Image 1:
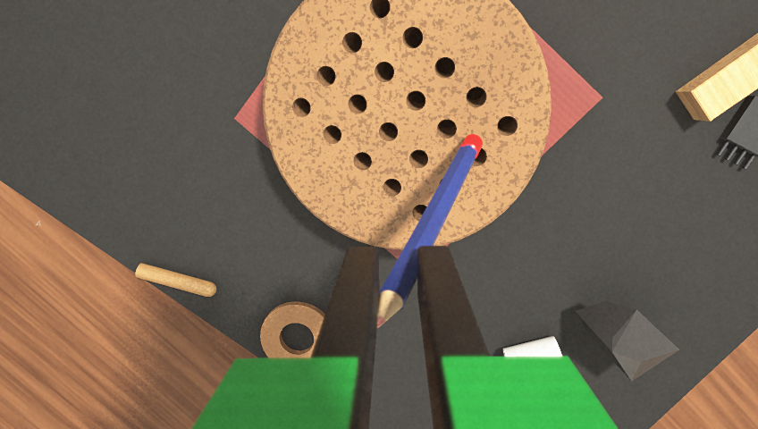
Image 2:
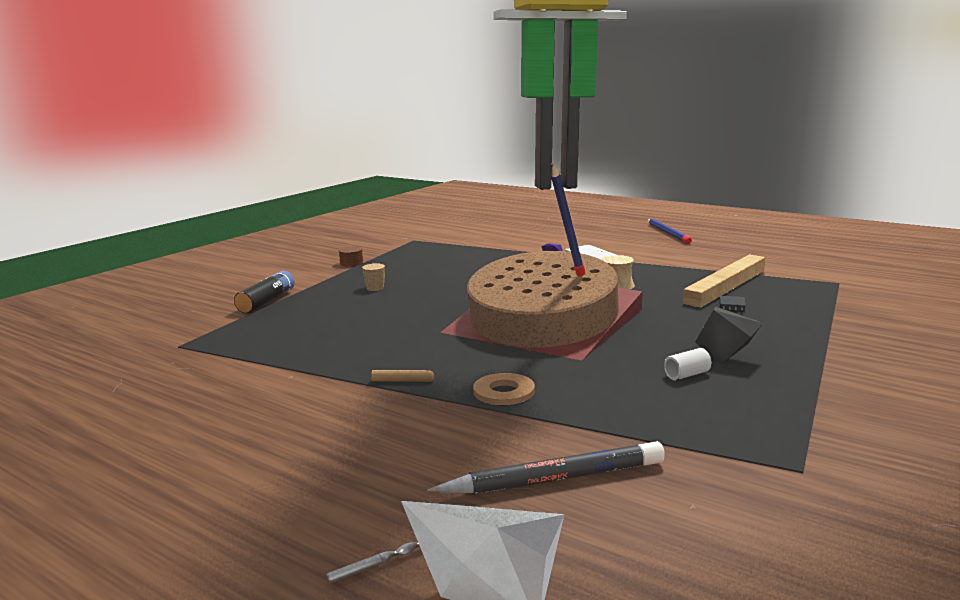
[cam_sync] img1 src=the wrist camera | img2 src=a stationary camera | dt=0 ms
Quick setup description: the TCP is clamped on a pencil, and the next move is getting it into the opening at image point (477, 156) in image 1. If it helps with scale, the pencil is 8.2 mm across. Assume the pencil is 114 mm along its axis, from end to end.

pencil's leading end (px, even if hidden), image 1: [473, 141]
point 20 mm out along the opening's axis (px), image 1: [478, 167]
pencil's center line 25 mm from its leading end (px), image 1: [459, 168]
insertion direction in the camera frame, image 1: [0.15, -0.33, 0.93]
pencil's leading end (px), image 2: [581, 274]
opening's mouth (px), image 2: [585, 279]
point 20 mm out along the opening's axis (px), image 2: [585, 257]
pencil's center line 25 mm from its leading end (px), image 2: [575, 251]
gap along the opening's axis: 2.5 mm
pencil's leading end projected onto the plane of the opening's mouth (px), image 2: [581, 276]
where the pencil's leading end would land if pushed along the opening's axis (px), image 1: [473, 140]
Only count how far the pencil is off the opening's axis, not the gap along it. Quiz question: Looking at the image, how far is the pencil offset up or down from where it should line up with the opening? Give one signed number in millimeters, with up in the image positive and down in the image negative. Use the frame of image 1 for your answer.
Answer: +7.1 mm
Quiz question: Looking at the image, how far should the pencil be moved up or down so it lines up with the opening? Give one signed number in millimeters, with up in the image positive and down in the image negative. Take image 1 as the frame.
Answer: -7.1 mm
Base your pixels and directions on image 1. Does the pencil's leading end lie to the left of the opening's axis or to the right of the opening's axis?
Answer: left
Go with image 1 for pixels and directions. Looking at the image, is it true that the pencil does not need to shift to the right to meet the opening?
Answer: No
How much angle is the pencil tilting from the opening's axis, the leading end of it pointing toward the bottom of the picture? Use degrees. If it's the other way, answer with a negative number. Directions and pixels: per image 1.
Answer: -14
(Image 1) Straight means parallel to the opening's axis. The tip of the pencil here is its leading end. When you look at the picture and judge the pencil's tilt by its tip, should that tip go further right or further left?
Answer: The tip should go further left.
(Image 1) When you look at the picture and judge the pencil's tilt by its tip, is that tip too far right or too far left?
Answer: The tip is too far right.
